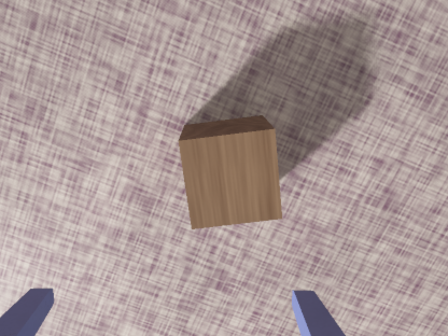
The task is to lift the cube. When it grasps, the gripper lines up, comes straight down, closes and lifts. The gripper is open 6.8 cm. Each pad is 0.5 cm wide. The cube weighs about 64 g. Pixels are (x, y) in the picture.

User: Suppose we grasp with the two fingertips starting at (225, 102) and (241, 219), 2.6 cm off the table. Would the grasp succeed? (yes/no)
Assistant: yes
